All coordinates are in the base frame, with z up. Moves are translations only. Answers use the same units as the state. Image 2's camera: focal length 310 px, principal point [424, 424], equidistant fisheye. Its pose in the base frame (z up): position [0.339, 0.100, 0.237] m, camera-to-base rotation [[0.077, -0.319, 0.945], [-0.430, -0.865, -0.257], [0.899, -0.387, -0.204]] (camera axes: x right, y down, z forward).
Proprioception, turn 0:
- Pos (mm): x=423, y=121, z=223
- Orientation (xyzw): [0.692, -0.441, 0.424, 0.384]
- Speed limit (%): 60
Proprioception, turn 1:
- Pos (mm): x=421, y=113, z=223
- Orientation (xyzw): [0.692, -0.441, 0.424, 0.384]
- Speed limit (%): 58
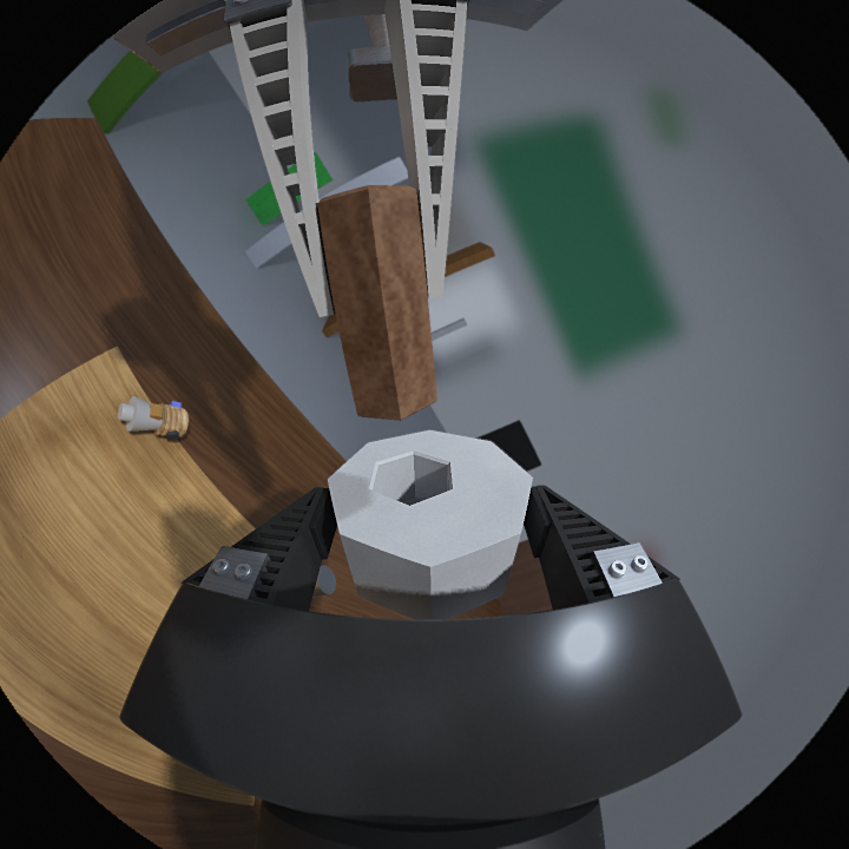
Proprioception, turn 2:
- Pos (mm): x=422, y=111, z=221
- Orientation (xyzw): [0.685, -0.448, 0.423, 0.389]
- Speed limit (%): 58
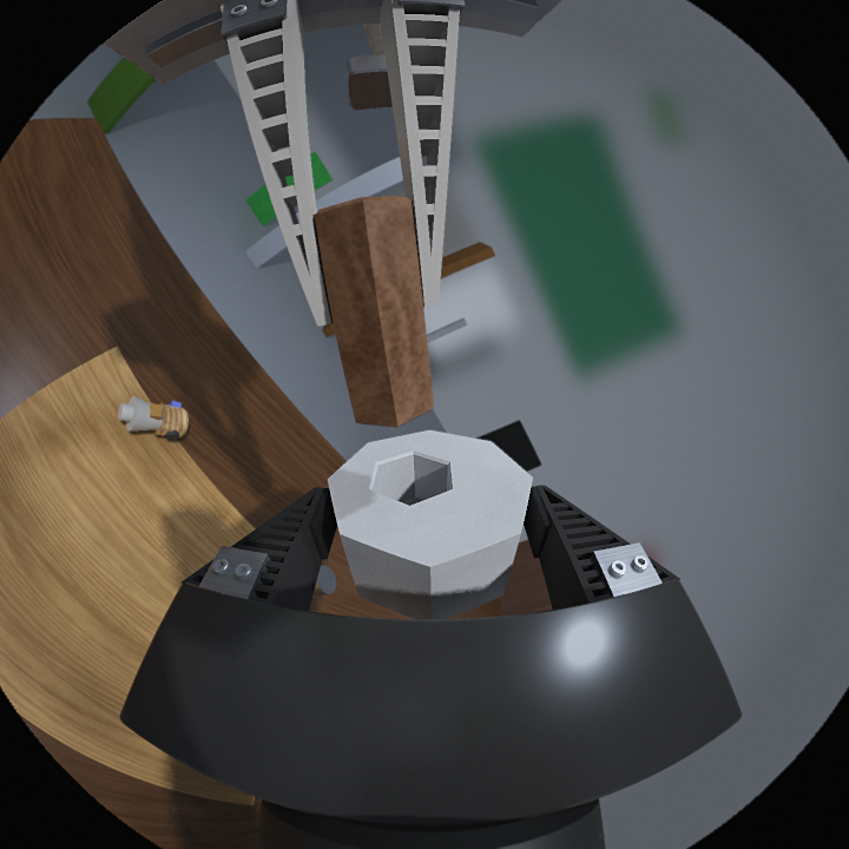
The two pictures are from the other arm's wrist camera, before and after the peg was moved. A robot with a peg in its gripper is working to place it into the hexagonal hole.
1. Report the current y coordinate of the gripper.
111 mm

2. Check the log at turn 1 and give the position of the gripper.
x=421, y=113, z=223

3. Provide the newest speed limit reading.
58%

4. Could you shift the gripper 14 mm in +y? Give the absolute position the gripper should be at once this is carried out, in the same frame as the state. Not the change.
x=422, y=125, z=221
